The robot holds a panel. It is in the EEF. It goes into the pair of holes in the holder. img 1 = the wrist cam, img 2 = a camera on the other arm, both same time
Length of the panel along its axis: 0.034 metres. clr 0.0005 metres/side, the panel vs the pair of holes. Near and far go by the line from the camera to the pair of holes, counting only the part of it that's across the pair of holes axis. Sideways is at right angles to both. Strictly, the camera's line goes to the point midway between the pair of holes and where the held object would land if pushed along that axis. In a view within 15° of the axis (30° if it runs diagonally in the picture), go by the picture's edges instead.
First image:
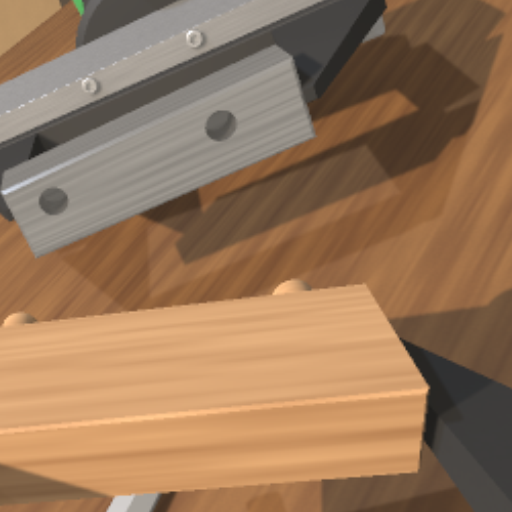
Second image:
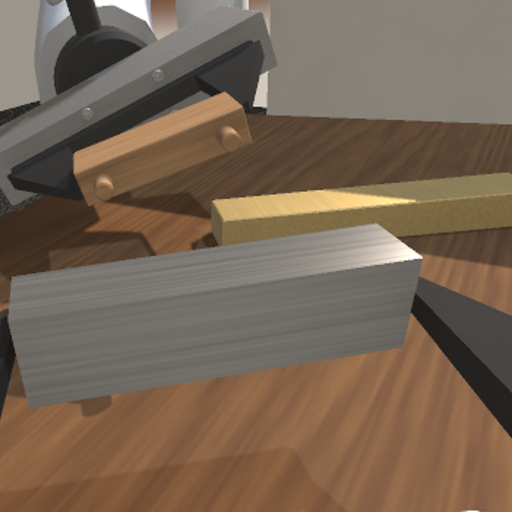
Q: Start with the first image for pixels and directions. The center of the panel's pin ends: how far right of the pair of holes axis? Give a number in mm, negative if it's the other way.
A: -3.9

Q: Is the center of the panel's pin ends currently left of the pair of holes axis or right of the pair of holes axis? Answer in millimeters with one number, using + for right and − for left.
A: -3.9

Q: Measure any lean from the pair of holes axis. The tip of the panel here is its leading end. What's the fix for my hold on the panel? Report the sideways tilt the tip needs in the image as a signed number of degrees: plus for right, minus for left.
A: -4°

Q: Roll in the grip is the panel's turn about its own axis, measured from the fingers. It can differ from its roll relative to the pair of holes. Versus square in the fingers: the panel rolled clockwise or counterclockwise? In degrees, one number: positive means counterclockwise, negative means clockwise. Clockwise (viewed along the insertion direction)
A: 5

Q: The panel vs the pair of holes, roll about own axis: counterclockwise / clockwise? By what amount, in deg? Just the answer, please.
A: Clockwise, 16°

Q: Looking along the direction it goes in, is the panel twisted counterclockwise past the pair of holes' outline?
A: No.
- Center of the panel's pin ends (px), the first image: [153, 311]
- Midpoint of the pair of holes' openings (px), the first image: [134, 164]
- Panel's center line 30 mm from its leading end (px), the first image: [166, 433]
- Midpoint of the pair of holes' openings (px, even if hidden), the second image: [217, 277]
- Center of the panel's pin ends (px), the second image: [166, 168]
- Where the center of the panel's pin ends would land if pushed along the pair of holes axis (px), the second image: [236, 273]
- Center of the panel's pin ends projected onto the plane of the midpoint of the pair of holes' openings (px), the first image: [119, 170]

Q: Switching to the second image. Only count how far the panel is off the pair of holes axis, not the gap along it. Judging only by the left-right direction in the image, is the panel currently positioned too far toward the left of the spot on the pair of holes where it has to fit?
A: No

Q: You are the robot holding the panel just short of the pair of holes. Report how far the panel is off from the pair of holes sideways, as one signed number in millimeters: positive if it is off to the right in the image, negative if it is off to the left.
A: +3.6 mm
